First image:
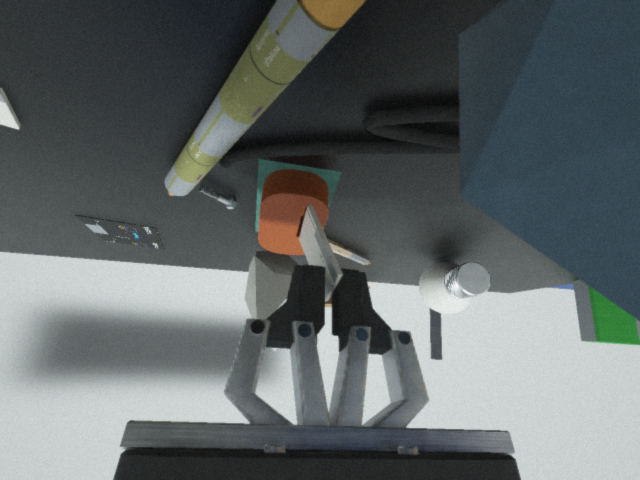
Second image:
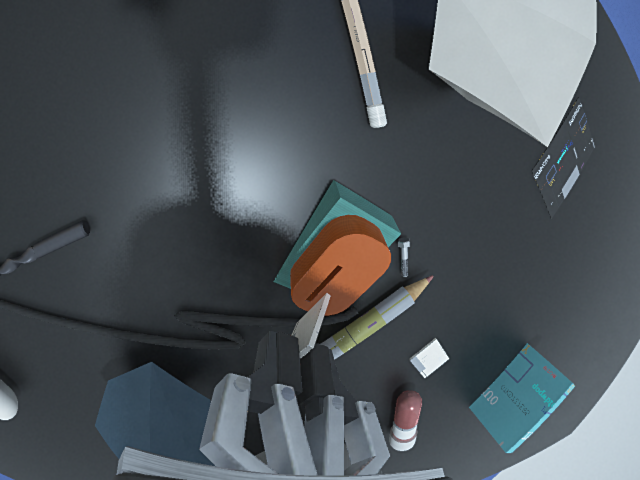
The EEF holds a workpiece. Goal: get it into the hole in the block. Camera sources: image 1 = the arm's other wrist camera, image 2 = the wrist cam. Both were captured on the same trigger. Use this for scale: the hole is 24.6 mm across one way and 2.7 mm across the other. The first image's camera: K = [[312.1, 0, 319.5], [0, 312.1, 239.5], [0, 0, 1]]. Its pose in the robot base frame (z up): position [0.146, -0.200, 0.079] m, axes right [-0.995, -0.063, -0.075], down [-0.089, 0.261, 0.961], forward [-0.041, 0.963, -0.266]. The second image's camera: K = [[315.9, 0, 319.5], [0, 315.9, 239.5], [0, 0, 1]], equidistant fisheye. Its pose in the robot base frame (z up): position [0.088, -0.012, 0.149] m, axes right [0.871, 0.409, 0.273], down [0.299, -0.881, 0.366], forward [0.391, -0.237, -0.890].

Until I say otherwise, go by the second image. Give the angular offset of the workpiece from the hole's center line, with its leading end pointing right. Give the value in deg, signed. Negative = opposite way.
17
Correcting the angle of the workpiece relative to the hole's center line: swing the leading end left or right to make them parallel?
left
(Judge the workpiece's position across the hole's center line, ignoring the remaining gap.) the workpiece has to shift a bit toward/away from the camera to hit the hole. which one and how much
toward, 7.6 mm
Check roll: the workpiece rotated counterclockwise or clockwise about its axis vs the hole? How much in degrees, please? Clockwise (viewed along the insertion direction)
0°
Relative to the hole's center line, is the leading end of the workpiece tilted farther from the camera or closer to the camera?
farther
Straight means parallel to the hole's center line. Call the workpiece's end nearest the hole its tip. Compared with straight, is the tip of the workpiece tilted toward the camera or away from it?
The tip is tilted 13° away from the camera.
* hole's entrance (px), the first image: x=302, y=223
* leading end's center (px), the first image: x=305, y=222
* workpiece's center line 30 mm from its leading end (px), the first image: x=330, y=284
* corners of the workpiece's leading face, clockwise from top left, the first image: x=307, y=205, x=312, y=204, x=303, y=238, x=298, y=238
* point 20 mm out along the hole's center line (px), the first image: x=300, y=260
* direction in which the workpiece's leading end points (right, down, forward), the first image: [-0.35, -0.81, 0.46]
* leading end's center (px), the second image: x=313, y=309
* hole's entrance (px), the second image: x=323, y=284
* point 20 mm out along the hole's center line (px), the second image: x=329, y=320
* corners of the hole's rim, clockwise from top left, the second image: x=337, y=265, x=342, y=268, x=310, y=302, x=305, y=300
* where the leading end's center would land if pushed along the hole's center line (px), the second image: x=311, y=298
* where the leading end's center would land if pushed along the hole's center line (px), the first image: x=305, y=210
